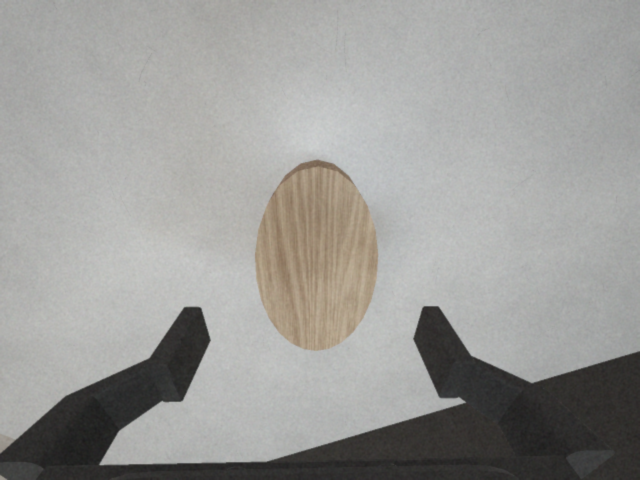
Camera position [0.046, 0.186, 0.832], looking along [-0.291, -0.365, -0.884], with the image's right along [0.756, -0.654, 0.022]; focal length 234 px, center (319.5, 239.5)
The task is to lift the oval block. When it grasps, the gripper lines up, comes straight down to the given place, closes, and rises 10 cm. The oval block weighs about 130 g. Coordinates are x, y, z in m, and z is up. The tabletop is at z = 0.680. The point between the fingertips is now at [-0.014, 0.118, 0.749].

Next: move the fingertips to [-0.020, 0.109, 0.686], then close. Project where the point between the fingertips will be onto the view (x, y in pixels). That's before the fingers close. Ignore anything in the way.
[316, 267]

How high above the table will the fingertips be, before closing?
0.006 m

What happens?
It's held firmly, and lifts cleanly.

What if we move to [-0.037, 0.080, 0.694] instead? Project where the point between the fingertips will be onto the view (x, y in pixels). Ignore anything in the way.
[324, 308]

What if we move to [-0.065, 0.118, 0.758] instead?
[241, 382]
